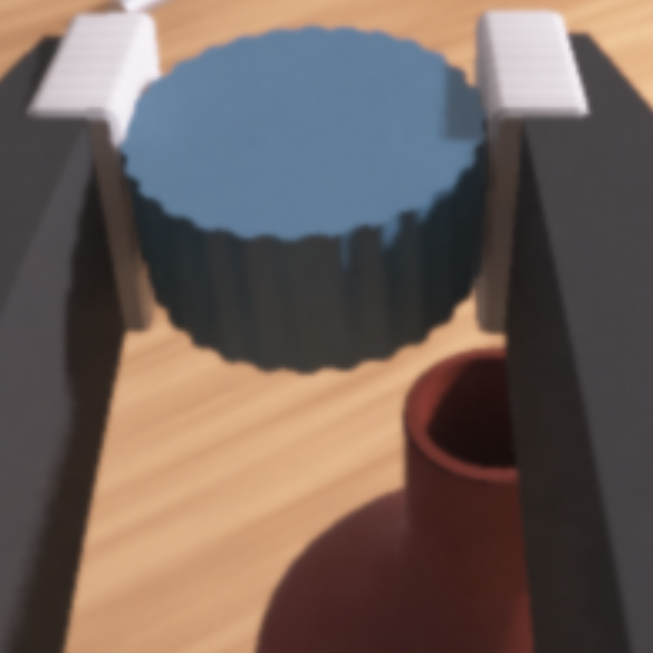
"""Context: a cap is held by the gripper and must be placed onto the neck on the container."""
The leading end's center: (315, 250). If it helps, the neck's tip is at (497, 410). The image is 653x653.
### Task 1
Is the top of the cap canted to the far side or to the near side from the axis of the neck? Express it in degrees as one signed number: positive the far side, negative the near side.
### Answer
-3
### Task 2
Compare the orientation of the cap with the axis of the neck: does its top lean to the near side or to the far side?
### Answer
near side
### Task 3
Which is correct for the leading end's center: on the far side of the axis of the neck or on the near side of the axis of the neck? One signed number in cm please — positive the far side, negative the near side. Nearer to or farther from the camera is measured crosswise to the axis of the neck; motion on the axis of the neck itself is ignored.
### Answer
-0.5
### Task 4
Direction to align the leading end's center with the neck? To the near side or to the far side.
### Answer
far side
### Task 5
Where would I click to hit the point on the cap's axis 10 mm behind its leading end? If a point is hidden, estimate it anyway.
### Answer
(304, 139)
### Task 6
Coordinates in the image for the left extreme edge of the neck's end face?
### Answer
(402, 412)
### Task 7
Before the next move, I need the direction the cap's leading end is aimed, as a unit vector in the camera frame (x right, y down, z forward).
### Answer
[0.04, 0.80, 0.61]
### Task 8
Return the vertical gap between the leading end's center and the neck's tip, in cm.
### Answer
2.2
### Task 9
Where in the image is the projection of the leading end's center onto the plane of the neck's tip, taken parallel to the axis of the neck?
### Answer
(333, 453)
